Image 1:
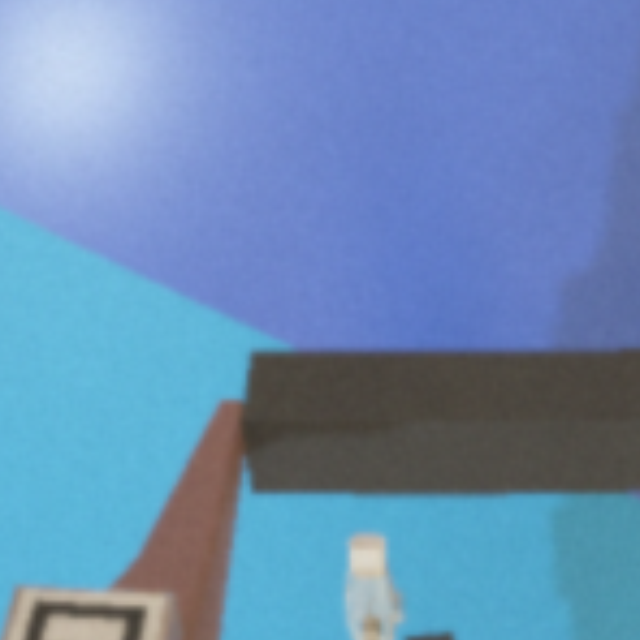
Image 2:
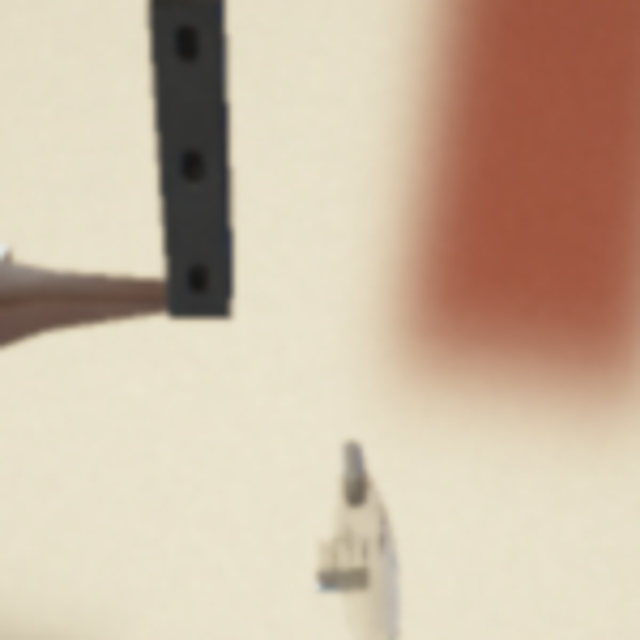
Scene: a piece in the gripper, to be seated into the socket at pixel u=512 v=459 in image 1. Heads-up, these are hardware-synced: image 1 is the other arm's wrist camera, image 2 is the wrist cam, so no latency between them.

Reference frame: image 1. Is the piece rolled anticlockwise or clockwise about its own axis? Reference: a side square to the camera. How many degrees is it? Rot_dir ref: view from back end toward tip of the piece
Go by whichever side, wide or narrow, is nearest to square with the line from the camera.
Hard to tell from this view: probably between 0° and 29° anticlockwise. I'd look again from closer, or from another side.
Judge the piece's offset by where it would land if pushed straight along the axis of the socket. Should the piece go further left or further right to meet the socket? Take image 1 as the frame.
right
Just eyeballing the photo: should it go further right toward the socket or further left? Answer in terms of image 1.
It should go further right.
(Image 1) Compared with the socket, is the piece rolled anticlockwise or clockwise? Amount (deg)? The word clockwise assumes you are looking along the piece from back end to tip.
Hard to tell from this view: somewhere between 17° clockwise and 12° anticlockwise. I'd look again from closer, or from another side.
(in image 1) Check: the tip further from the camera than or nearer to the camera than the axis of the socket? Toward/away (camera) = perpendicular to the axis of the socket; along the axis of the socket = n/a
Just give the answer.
further
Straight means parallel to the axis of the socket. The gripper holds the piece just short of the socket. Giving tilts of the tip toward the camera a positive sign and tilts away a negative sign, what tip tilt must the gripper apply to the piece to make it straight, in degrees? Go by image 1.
-4°
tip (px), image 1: [367, 542]
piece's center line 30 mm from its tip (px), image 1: [371, 620]
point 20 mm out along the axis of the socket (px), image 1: [506, 543]
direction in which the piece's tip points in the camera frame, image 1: [0.00, -0.78, -0.63]
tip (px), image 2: [351, 455]
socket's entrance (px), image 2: [193, 167]
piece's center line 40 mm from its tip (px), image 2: [374, 629]
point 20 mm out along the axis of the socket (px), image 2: [184, 217]
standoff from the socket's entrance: 59 mm
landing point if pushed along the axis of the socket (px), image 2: [346, 269]
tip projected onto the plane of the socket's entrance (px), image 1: [355, 317]
